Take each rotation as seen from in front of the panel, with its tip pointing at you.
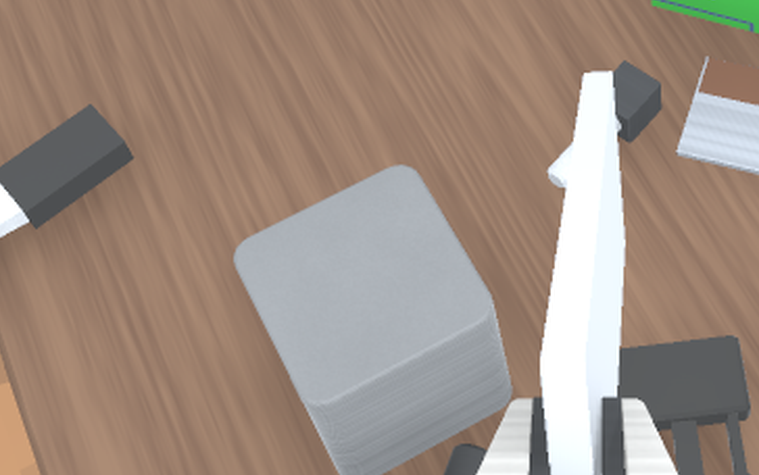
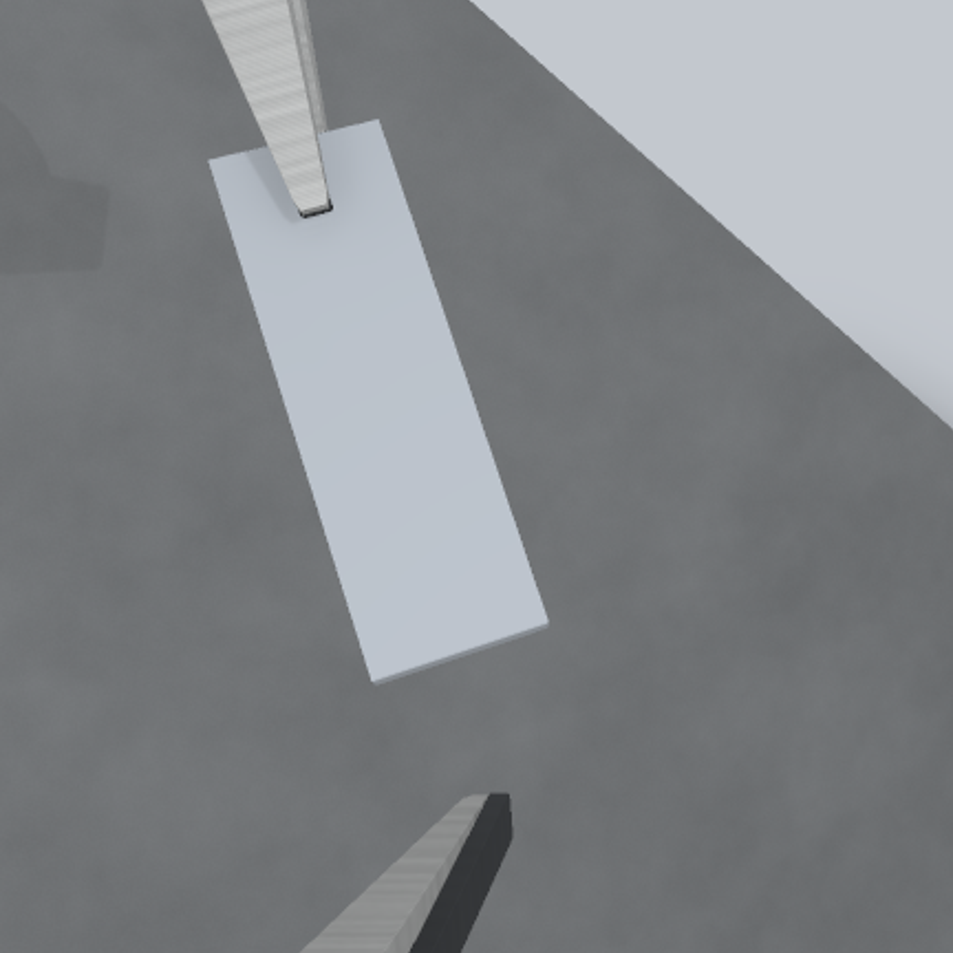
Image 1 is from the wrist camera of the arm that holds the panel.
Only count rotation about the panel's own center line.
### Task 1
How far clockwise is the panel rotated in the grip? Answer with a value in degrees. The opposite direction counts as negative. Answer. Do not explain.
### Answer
4
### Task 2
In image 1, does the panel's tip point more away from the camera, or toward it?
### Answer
away
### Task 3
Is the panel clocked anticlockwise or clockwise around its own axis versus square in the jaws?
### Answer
clockwise
